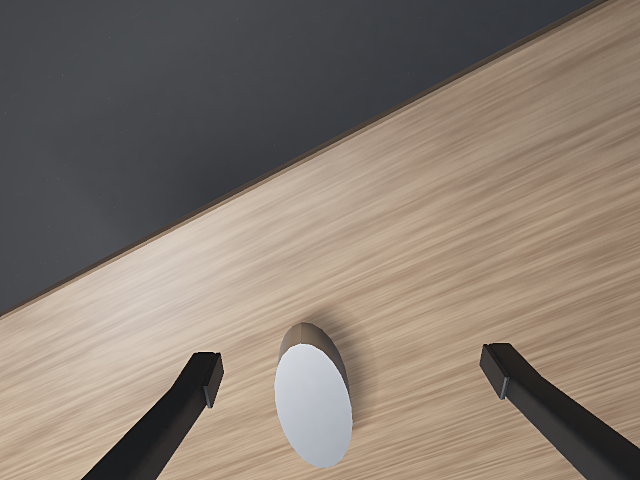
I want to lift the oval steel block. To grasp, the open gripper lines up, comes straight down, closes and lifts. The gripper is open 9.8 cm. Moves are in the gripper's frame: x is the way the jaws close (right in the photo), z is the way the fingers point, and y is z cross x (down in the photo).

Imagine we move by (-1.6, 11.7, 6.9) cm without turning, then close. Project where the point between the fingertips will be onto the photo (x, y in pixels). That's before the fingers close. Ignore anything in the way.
(318, 421)

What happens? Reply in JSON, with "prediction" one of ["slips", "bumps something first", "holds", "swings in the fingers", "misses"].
{"prediction": "misses"}

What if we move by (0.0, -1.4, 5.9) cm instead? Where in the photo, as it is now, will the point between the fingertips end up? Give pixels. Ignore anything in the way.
(341, 257)

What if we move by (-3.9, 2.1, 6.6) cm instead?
(273, 308)
